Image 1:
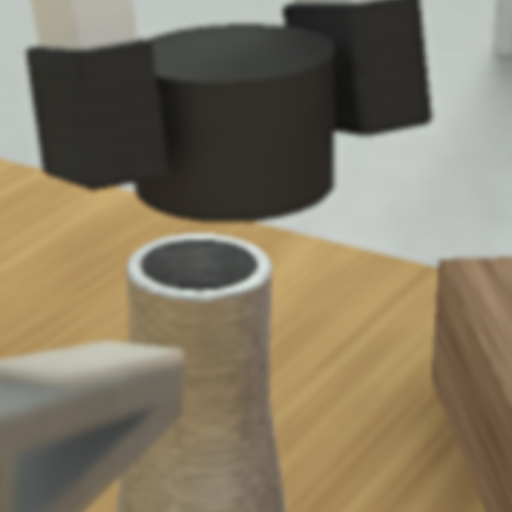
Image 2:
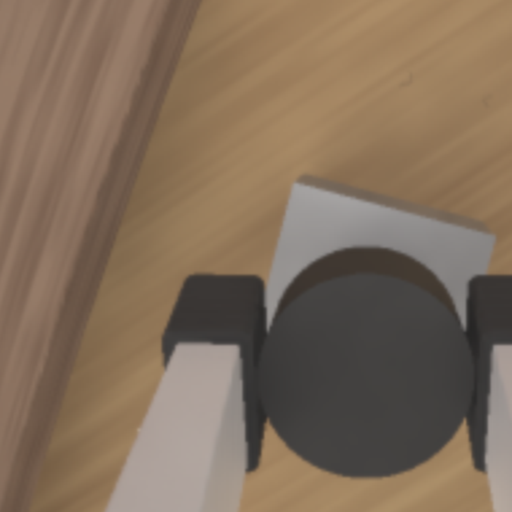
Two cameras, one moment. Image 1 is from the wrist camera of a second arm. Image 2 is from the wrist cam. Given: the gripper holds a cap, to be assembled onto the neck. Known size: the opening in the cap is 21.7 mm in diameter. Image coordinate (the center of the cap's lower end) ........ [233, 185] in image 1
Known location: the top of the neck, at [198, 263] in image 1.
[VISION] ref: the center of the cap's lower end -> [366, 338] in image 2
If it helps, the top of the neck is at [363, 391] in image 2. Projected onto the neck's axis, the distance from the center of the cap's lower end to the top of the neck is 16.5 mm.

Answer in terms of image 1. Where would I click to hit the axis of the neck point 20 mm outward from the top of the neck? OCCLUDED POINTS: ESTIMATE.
[197, 127]

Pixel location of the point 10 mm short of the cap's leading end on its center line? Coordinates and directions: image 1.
[231, 110]

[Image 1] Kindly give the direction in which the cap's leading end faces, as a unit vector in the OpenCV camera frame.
[0.07, 0.93, 0.35]

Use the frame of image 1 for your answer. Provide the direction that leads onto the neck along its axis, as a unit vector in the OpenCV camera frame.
[0.05, 0.92, 0.39]

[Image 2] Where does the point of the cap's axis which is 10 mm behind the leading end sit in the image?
[366, 360]

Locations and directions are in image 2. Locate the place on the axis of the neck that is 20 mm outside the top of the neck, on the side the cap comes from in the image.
[361, 433]

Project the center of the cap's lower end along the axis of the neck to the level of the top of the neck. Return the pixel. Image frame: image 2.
[367, 313]

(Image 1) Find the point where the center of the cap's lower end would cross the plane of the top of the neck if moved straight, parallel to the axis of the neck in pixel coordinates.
[233, 302]

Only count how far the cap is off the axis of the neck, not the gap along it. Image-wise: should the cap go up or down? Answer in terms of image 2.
Down

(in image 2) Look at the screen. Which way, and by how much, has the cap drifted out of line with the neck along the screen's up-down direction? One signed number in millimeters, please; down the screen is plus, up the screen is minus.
-12.0 mm
